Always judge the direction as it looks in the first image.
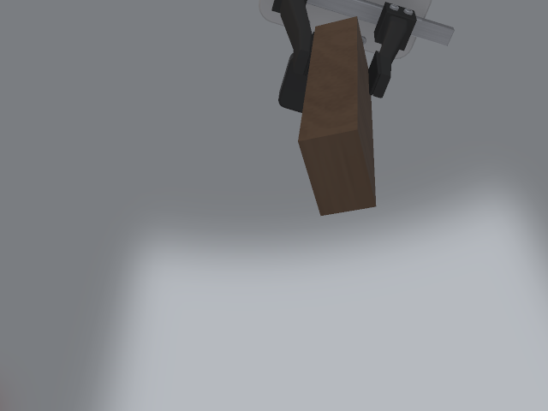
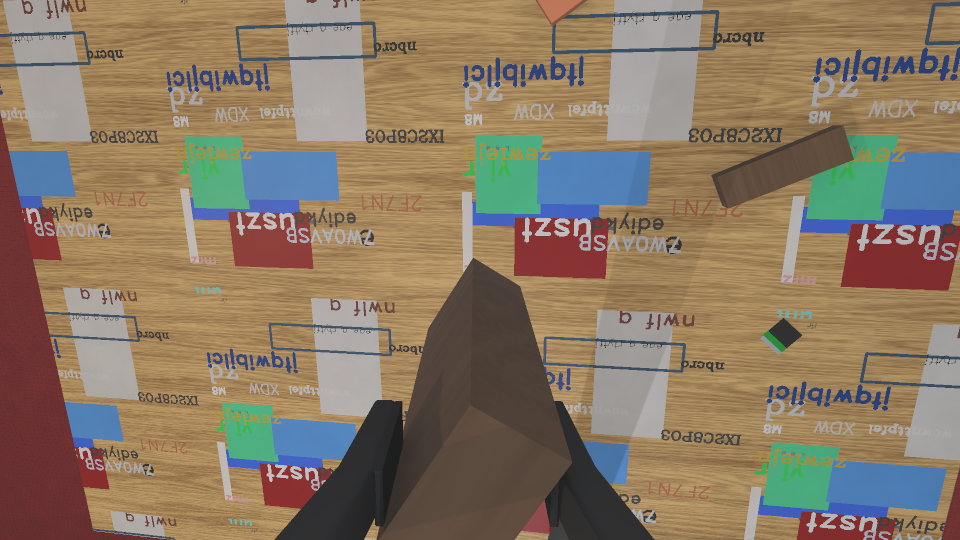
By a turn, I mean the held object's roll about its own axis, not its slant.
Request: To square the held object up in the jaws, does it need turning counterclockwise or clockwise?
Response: Clockwise
